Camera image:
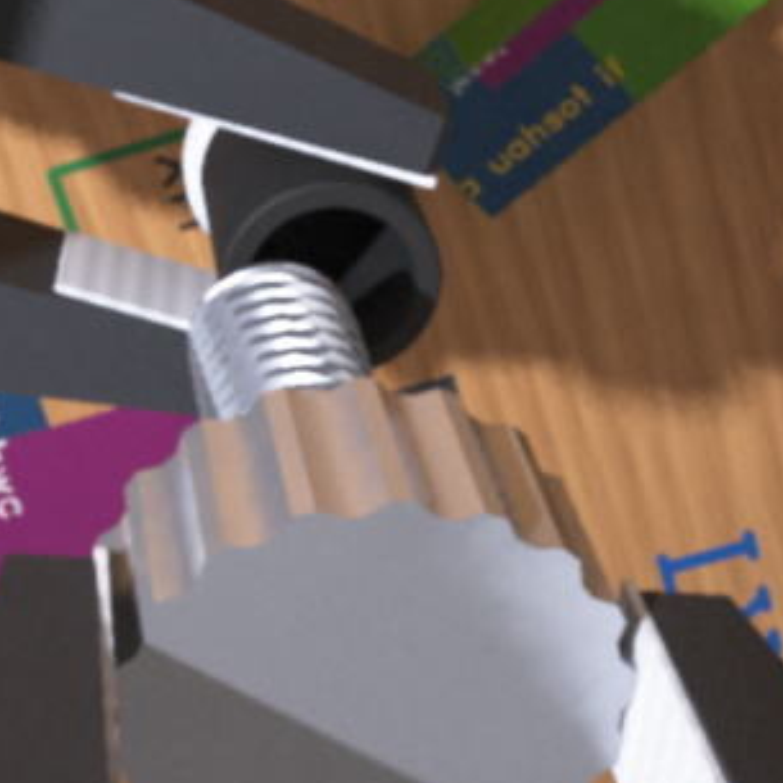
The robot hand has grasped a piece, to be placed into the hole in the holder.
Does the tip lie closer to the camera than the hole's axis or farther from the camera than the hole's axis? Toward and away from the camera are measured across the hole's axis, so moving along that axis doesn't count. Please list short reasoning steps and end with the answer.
Tip at (270, 330), hole at (331, 284)
Gap along the axis ≈ 10.9 mm
Pushed straight in, it lands at (257, 273)
Its miss has a component of 27.7 px closer to the camera
Scale that way ≈ 8.99 px/mm
Offset = 27.7 / 8.99 = 3.1 mm
Final answer: Closer
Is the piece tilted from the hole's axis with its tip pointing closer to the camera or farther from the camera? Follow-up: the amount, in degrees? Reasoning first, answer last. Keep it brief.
Tip at (270, 330)
30 mm back along its center line: (327, 551)
If it were straight, that would be at (314, 526)
The difference has a component of 28.1 px farther from the camera
At about 10.72 px/mm, that's 28.1 / 10.72 = 2.6 mm
Its back end leans asin(2.6 / 30) = 5° that way, so its tip points closer to the camera
Final answer: Closer, 5 degrees
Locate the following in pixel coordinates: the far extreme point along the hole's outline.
(350, 356)
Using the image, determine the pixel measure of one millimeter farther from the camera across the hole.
9.0
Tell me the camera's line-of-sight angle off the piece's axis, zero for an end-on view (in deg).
36 degrees
